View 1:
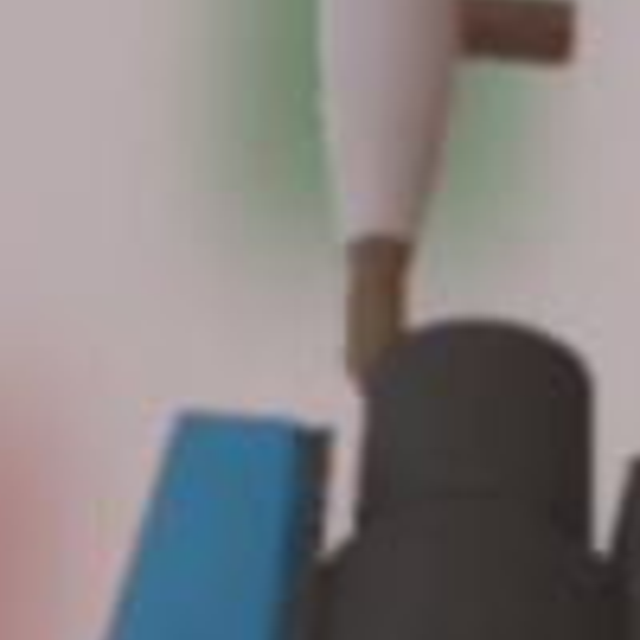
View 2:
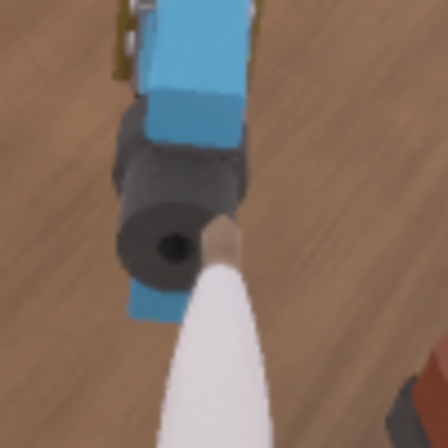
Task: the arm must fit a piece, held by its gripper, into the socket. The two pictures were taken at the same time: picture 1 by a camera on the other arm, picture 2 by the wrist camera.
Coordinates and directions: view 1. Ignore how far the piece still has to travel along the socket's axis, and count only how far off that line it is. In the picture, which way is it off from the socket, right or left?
left
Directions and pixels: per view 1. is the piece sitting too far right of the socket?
no
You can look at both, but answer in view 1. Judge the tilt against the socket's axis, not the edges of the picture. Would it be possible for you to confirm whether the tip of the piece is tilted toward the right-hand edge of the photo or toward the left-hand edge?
It is tilted toward the right-hand edge.
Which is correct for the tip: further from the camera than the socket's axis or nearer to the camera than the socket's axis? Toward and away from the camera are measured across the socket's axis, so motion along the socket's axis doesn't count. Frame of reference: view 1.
further
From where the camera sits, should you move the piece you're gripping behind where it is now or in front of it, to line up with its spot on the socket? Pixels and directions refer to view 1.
In front
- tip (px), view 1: (371, 391)
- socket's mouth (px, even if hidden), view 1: (480, 387)
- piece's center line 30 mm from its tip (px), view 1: (390, 46)
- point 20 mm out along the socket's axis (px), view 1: (492, 141)
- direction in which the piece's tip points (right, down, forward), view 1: [-0.02, 0.72, -0.69]
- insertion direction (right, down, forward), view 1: [-0.05, 0.72, -0.69]
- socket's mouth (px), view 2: (175, 248)
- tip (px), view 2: (222, 222)
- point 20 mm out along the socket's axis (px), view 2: (167, 366)
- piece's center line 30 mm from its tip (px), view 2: (216, 403)
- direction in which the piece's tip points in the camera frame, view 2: [0.04, -0.61, 0.79]
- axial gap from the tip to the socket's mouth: 2.4 mm
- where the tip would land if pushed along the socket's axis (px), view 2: (222, 209)
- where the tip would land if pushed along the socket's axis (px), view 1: (369, 423)
